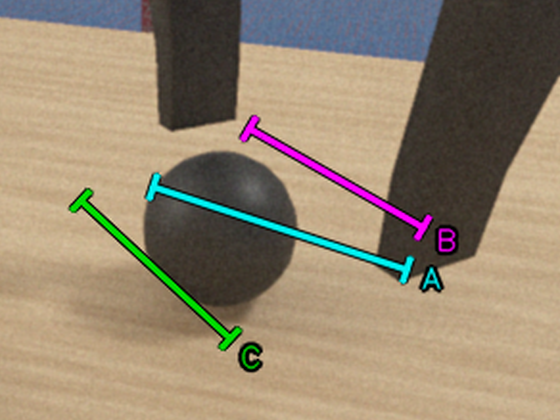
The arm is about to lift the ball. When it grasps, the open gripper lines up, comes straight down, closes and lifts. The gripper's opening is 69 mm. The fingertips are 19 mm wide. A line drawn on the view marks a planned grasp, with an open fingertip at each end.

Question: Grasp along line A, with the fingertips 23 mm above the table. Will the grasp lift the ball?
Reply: Yes.
